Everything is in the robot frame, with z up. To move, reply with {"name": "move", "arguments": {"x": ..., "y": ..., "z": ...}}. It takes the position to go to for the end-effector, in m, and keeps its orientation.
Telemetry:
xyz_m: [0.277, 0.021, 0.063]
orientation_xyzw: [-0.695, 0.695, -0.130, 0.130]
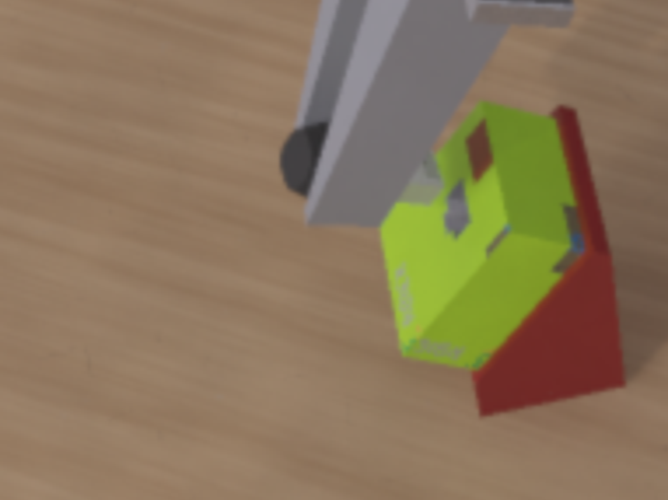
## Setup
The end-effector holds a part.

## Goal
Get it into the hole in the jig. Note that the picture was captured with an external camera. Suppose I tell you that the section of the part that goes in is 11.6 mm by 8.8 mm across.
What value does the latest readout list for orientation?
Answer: [-0.695, 0.695, -0.130, 0.130]

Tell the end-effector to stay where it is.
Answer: {"name": "move", "arguments": {"x": 0.277, "y": 0.021, "z": 0.063}}
